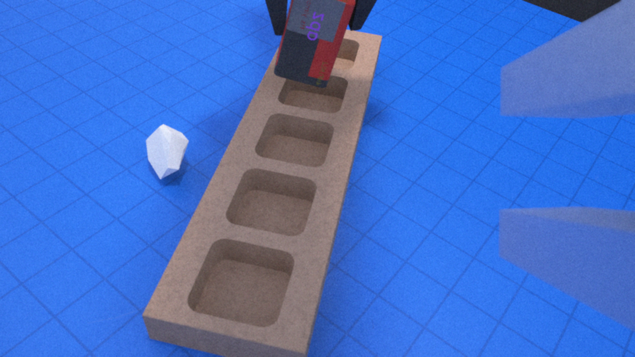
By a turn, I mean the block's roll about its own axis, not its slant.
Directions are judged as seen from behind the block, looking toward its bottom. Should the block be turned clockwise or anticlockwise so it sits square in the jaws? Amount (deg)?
Anticlockwise, 17 deg

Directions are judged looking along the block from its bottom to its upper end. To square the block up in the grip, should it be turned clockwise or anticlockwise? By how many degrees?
Clockwise, 17 deg

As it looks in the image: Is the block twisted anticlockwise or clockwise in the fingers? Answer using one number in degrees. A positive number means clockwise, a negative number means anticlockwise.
17

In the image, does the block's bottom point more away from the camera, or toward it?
Away

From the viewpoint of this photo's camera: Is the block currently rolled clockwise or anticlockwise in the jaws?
Clockwise
